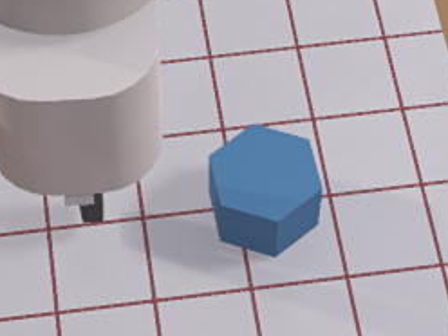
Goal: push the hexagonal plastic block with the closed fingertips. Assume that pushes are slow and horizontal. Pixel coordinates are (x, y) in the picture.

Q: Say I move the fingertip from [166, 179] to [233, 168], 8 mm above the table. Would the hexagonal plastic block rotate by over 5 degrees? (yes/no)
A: yes

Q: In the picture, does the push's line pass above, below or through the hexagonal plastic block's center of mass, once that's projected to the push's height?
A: Above it

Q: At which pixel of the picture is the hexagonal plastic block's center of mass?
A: [264, 190]

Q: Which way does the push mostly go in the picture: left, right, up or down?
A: right
